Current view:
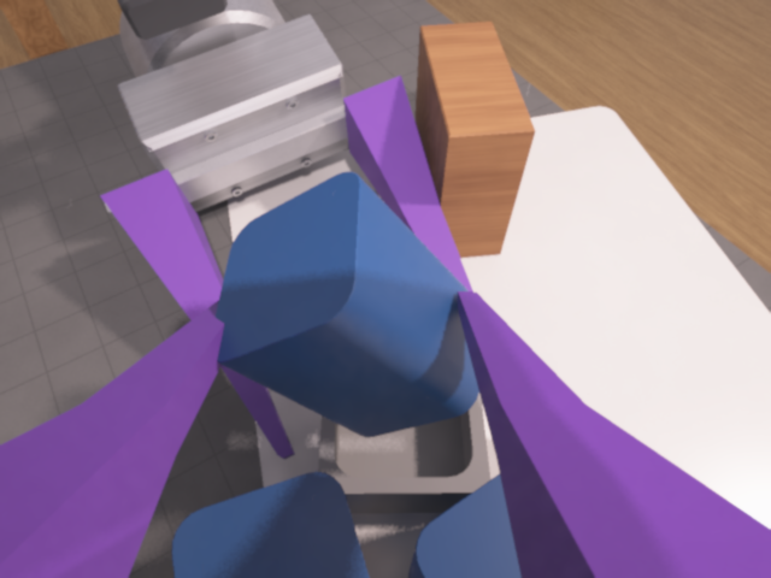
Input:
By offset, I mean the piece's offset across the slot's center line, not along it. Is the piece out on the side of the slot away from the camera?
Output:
Yes
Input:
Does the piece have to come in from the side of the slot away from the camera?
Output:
Yes
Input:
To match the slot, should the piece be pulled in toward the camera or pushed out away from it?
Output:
Pulled in
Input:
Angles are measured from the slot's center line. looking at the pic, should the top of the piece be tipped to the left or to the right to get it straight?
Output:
right
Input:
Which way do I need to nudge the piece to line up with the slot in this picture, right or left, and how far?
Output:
Left, 2 mm
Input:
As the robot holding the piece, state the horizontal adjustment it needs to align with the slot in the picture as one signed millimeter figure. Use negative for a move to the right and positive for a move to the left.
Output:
+2 mm
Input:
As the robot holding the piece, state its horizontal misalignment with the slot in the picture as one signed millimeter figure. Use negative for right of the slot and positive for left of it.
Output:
-2 mm
